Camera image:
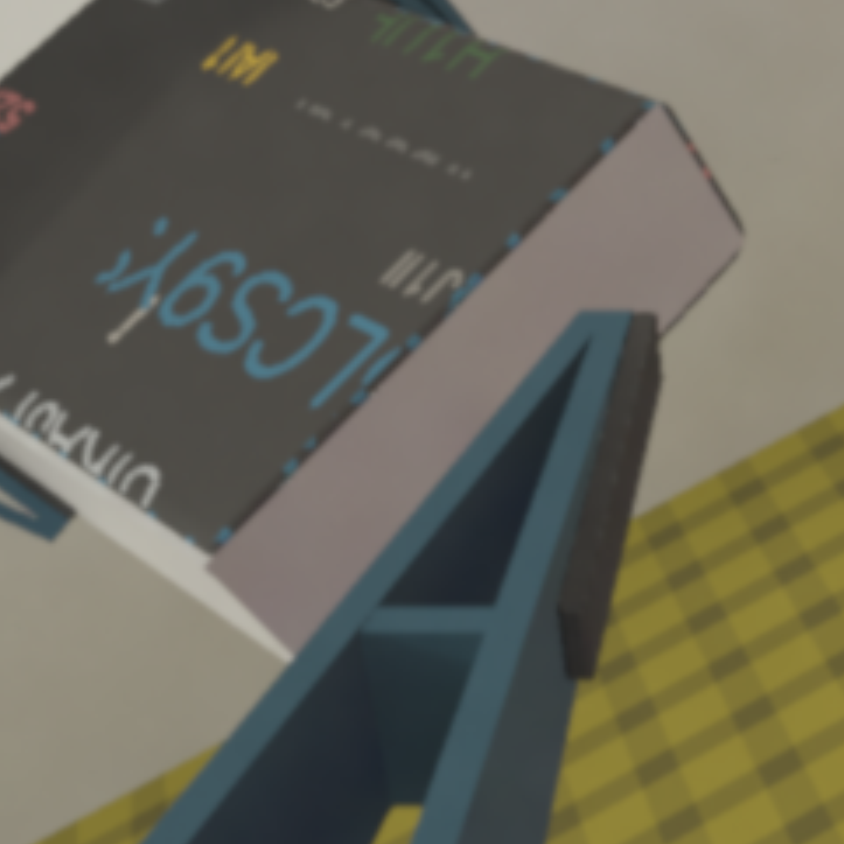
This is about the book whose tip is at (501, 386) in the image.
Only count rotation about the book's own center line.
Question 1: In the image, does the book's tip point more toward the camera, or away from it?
toward
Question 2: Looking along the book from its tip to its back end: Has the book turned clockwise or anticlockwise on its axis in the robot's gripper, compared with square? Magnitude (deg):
clockwise, 6°
